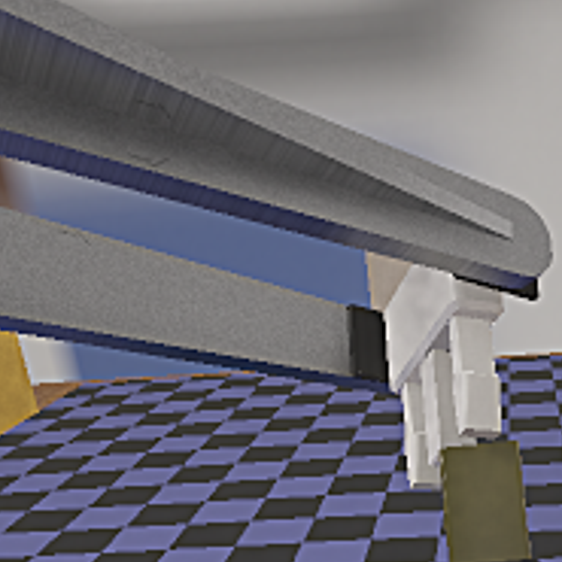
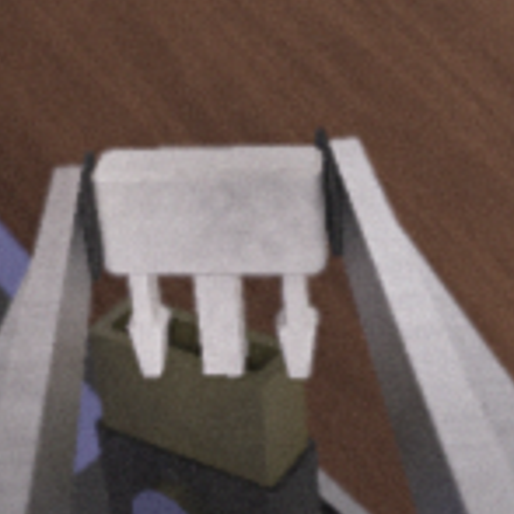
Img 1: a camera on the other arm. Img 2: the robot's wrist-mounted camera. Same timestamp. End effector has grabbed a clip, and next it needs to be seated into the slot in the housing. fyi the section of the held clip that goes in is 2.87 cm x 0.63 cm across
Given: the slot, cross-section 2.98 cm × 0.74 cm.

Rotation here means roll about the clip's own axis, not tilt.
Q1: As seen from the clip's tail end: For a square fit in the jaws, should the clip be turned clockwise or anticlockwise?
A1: anticlockwise
